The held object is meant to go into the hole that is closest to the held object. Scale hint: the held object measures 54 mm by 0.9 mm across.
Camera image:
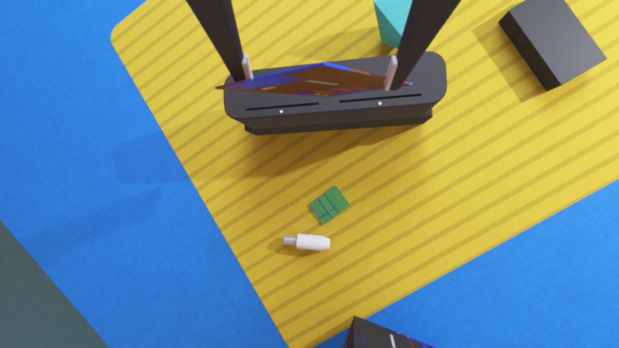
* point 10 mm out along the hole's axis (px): (380,94)

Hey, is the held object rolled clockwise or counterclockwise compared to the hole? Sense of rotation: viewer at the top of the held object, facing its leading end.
clockwise

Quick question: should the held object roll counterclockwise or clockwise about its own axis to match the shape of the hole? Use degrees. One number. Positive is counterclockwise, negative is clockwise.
3
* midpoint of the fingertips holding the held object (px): (318,85)
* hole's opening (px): (379,98)

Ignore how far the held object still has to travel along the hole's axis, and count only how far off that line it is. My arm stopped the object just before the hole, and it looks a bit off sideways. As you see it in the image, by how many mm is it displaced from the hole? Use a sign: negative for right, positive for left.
+9.0 mm

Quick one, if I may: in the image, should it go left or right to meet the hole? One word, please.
right
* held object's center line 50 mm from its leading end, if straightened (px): (371,54)

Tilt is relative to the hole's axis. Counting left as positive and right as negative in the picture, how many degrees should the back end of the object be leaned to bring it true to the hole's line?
-24°

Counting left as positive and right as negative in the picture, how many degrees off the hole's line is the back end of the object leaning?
24°
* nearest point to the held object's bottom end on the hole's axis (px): (383,84)
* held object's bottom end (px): (366,90)
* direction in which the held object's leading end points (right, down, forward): [0.59, -0.18, 0.78]
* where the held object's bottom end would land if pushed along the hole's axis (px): (364,103)

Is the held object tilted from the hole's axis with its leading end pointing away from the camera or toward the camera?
away
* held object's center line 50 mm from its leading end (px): (318,84)

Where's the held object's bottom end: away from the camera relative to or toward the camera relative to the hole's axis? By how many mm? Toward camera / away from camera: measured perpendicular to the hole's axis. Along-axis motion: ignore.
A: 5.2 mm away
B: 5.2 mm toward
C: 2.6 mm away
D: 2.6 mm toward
B

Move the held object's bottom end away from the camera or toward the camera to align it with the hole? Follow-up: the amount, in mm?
away, 5.2 mm
